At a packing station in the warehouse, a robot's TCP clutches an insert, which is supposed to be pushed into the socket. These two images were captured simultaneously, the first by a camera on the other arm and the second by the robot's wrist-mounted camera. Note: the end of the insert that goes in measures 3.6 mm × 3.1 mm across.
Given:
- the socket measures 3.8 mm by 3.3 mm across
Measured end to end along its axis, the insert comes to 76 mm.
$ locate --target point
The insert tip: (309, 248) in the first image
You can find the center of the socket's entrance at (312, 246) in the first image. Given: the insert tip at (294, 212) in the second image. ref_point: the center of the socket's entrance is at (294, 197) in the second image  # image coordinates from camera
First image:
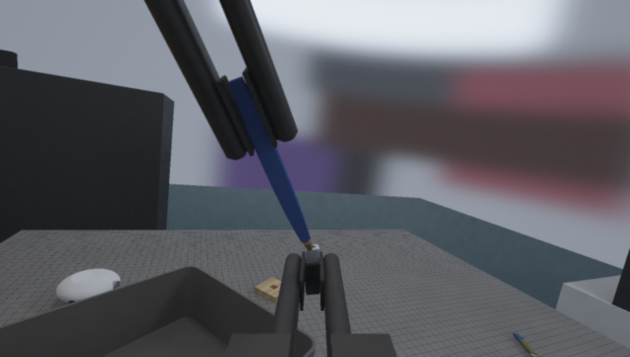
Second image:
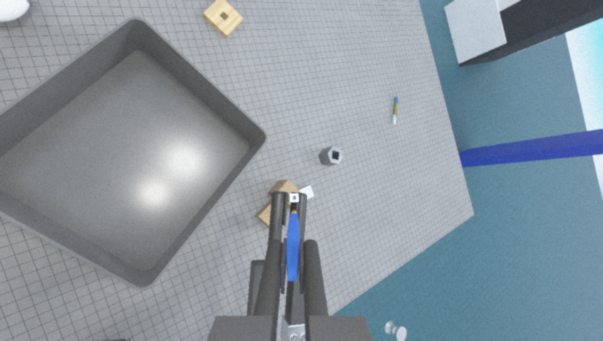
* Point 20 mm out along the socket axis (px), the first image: (311, 206)
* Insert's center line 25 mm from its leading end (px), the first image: (290, 204)
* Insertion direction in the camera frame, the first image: [0.01, 0.99, 0.14]
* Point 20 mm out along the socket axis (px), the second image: (303, 197)
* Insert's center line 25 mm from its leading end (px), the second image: (293, 227)
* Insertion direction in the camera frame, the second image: [-0.35, 0.11, 0.93]
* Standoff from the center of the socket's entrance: 3 mm
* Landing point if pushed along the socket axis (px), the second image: (292, 212)
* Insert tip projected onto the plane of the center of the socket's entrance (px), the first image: (309, 255)
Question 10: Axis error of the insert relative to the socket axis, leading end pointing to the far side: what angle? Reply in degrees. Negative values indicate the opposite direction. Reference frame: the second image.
18
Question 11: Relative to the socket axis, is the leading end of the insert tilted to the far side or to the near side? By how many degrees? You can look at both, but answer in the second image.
Far side, 18°
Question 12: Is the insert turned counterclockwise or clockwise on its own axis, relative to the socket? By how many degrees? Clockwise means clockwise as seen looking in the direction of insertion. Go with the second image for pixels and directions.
Unclear from this view: probably between 21° clockwise and 27° counterclockwise. I'd look again from closer, or from another side.
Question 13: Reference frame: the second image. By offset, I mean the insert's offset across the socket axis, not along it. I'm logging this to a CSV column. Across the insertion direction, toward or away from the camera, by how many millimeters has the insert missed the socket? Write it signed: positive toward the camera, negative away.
1
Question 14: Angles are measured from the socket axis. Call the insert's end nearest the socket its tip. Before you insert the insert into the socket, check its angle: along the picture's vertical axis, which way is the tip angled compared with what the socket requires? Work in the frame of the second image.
Up
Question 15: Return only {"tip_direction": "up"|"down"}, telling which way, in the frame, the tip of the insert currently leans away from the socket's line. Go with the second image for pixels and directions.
{"tip_direction": "up"}
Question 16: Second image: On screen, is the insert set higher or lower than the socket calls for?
lower
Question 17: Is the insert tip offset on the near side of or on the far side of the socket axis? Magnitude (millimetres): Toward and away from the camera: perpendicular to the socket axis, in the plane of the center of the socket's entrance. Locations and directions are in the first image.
Near side, 11 mm
